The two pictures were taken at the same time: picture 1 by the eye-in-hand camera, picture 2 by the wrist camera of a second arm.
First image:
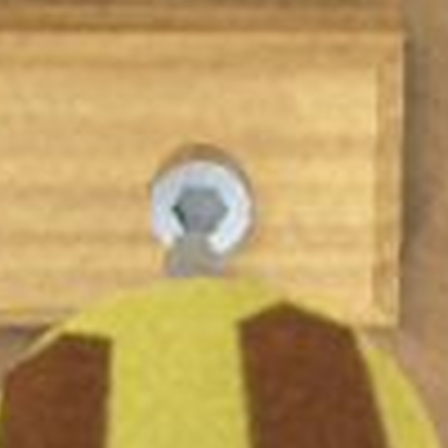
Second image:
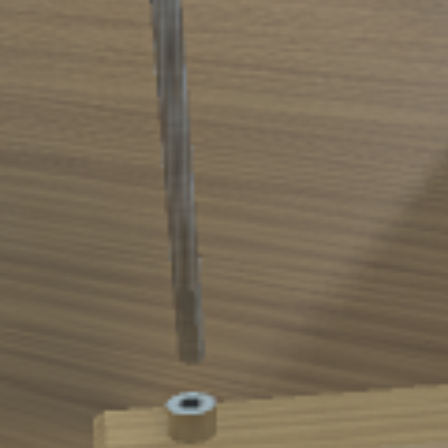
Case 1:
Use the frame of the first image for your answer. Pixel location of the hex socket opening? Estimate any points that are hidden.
(200, 209)
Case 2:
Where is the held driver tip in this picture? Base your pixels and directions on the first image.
(191, 255)
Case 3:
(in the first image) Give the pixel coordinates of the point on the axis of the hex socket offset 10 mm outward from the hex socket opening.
(200, 260)
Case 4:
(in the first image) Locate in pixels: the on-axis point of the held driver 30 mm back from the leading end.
(199, 394)
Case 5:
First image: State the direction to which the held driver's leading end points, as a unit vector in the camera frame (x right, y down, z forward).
[-0.02, -0.28, 0.96]
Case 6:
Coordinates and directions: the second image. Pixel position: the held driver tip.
(192, 359)
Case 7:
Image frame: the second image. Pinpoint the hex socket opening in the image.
(191, 403)
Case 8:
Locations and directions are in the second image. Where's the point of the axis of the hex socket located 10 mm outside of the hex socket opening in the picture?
(186, 328)
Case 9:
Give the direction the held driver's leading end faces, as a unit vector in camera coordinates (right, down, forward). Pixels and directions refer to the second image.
[0.05, 0.84, 0.54]
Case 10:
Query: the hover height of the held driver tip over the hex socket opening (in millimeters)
5.3 mm
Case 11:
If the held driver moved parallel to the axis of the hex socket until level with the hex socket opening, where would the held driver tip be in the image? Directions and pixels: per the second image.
(194, 398)
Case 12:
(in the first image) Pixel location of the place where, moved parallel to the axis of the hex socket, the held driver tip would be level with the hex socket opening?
(191, 228)
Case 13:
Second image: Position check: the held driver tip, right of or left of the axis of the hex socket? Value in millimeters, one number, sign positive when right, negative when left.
0.5
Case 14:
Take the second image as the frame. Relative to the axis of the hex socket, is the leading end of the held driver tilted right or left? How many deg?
right, 1°
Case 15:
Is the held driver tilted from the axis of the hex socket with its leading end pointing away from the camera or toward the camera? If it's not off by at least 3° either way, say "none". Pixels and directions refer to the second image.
away
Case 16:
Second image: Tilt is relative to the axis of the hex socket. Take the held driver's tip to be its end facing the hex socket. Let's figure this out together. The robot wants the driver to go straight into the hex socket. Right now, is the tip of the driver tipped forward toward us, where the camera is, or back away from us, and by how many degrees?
Back away from us, 5 degrees.
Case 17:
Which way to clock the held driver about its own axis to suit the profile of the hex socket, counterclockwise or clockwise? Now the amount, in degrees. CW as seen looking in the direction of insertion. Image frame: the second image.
0°
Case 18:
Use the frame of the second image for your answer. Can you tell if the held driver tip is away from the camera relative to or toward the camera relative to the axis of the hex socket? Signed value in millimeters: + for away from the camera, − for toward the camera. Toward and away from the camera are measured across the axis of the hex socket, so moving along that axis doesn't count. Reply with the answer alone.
1.2
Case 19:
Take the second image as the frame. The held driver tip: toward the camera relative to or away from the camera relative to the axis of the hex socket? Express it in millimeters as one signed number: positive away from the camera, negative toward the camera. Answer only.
1.2
